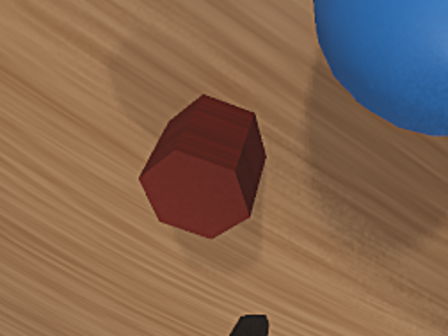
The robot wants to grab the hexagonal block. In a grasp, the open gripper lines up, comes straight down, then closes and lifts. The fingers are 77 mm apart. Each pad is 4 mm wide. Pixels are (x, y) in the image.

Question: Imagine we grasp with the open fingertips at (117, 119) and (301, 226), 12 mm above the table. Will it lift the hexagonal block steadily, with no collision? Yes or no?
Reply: Yes
